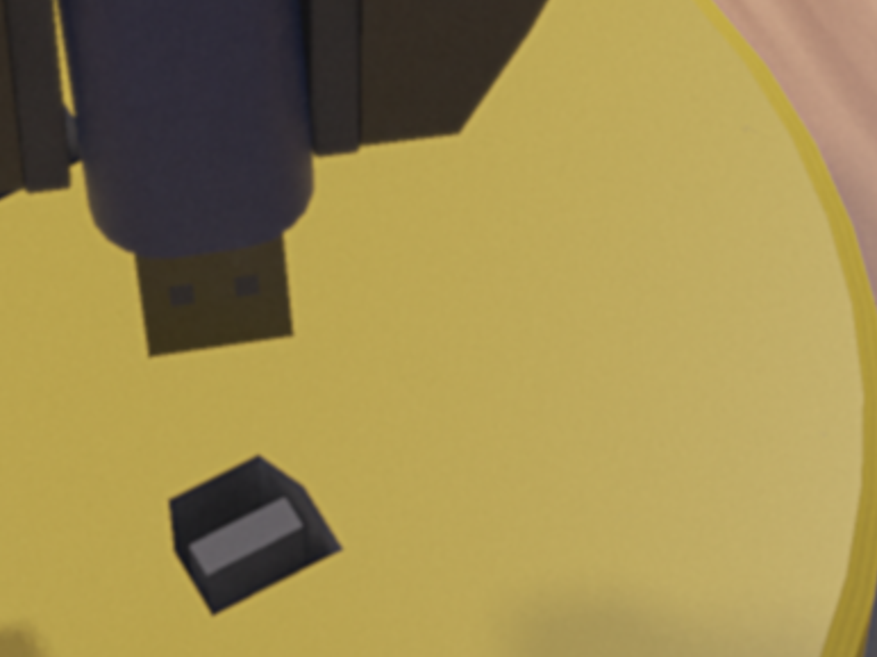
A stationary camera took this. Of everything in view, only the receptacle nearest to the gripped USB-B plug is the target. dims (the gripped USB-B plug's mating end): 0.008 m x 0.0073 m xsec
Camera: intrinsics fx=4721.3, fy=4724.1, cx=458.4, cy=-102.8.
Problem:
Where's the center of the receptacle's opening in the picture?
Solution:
(245, 529)
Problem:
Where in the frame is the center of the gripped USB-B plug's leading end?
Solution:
(213, 295)
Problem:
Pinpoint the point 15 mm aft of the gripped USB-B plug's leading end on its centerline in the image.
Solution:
(193, 132)
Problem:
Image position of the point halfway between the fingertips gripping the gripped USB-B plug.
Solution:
(185, 124)
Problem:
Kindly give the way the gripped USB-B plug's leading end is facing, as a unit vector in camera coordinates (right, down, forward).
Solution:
[0.03, 0.63, 0.77]
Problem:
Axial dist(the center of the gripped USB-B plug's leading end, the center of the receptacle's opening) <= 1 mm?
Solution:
No
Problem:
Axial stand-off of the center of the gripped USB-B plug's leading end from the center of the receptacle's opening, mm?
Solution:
23.6 mm
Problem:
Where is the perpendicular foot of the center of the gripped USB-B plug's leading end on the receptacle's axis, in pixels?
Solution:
(232, 330)
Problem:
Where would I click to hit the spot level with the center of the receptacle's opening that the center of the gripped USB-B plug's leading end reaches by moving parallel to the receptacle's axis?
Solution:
(228, 496)
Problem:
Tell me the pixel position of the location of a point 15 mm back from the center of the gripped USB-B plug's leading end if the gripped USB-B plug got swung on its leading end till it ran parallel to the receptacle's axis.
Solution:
(202, 151)
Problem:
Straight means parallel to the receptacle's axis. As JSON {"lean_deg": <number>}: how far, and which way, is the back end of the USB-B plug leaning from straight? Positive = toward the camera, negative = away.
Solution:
{"lean_deg": -4.6}
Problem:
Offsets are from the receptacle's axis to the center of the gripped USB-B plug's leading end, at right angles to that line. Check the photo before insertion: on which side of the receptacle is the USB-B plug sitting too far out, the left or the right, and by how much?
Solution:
The left, 0.9 mm
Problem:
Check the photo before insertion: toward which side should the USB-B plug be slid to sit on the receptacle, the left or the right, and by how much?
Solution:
The right, 0.9 mm
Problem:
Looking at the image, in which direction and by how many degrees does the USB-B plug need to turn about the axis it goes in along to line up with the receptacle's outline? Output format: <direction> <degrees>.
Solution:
counterclockwise 21.0
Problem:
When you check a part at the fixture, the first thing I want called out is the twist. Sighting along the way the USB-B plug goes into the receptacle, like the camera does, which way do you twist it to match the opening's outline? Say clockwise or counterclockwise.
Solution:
counterclockwise
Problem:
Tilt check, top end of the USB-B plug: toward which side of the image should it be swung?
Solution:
Right
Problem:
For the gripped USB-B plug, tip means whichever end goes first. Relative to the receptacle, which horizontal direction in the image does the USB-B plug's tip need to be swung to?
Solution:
Left
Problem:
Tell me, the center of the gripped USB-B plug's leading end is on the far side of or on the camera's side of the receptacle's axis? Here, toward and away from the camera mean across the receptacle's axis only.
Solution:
Far side
